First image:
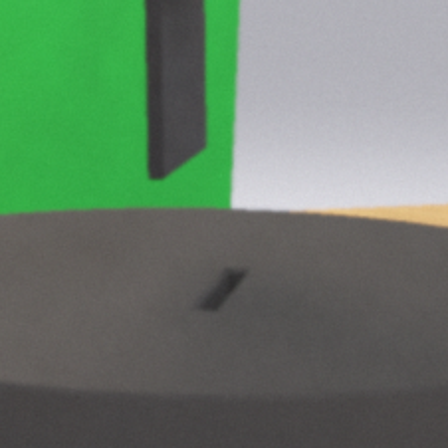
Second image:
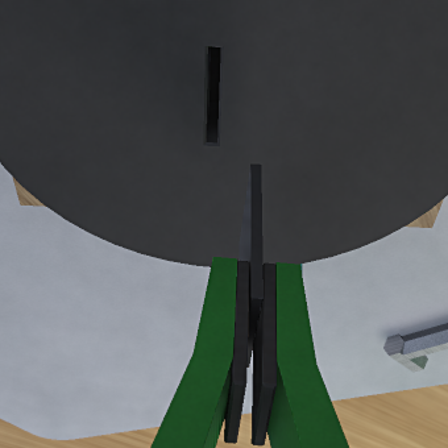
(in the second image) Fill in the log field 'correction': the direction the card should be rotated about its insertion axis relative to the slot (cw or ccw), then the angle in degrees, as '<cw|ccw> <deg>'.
ccw 2
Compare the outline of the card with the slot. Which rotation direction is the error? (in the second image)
Clockwise
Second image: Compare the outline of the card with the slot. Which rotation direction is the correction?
Counterclockwise
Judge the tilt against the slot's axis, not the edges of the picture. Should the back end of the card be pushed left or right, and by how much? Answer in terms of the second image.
Left, 2°
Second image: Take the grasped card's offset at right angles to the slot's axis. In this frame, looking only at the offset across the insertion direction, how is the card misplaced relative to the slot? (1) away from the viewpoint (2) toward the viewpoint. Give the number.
1
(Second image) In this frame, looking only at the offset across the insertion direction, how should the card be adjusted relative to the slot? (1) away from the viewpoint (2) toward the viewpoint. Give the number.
2
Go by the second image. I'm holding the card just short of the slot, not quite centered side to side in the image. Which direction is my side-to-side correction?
Leftward.
